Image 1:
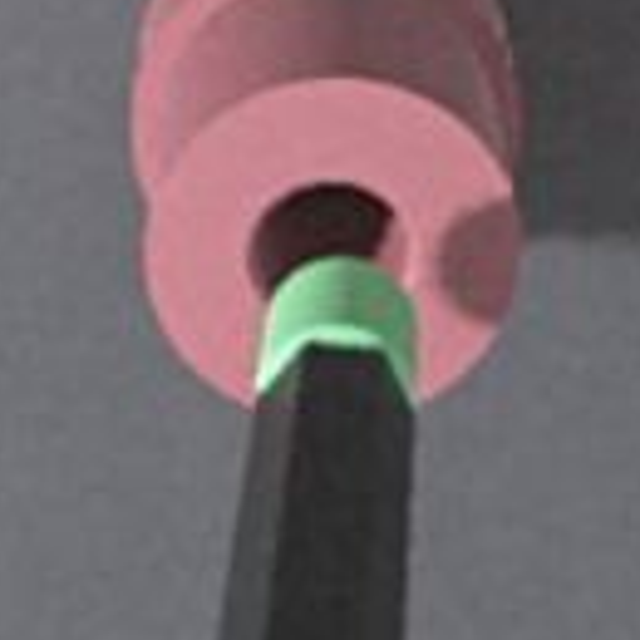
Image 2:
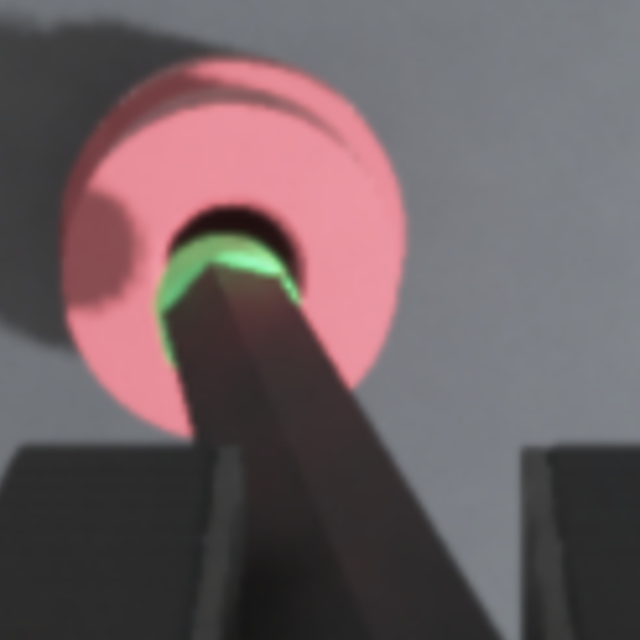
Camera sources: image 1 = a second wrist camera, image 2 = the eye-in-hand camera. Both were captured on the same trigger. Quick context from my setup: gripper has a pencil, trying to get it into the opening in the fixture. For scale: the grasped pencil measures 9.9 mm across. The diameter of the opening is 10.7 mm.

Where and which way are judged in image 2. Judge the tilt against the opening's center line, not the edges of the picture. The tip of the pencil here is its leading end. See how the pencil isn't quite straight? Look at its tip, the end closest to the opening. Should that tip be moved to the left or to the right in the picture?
Right
